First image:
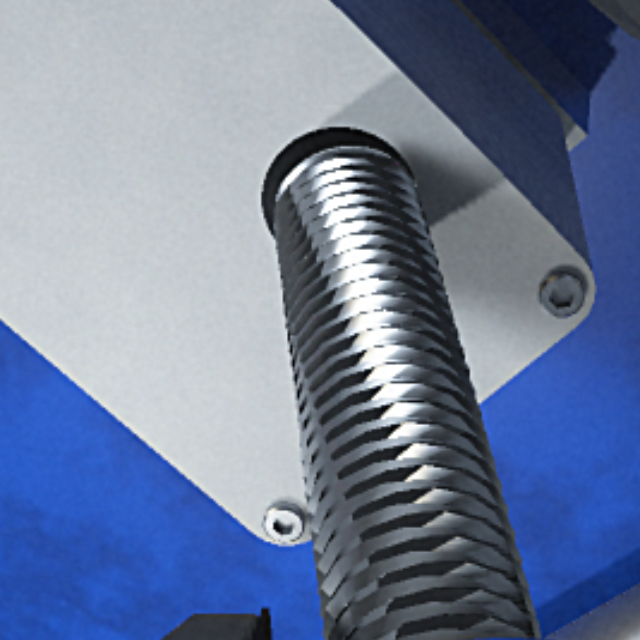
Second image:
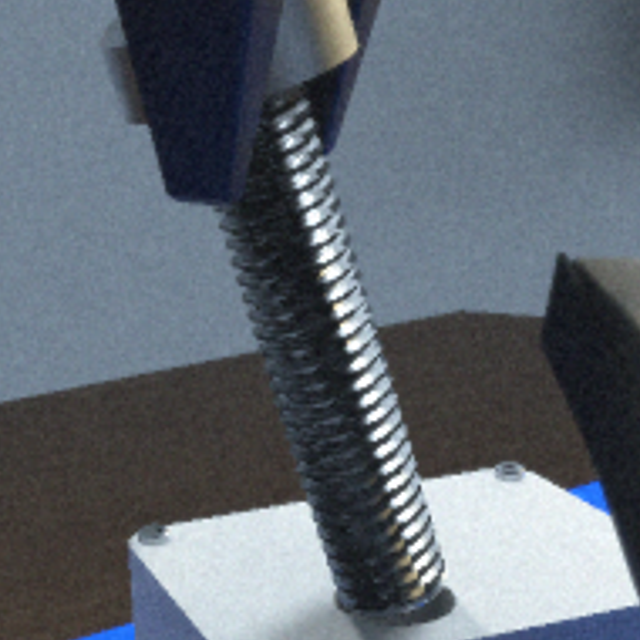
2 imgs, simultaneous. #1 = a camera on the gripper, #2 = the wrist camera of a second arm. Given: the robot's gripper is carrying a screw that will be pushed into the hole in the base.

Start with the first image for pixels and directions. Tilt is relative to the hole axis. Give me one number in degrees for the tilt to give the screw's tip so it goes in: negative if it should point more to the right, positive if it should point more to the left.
-13°

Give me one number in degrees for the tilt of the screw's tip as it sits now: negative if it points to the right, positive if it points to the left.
+13°

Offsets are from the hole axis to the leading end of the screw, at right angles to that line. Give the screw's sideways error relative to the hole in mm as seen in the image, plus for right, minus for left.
+1 mm

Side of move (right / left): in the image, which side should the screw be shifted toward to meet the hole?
Left

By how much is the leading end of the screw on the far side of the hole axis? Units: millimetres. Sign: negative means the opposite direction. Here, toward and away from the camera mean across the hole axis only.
0

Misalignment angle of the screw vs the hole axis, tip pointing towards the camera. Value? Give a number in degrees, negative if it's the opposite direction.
9

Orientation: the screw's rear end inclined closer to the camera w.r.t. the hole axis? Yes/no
no
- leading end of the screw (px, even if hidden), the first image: (346, 206)
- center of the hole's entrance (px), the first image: (339, 201)
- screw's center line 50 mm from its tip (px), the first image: (394, 450)
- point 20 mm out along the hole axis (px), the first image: (325, 254)
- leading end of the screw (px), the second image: (392, 587)
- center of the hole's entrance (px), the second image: (394, 598)
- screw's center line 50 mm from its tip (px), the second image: (314, 330)
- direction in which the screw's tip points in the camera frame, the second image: [0.32, 0.90, 0.29]
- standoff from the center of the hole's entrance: 3 mm
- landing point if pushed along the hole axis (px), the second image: (393, 601)
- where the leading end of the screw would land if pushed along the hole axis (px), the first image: (348, 200)
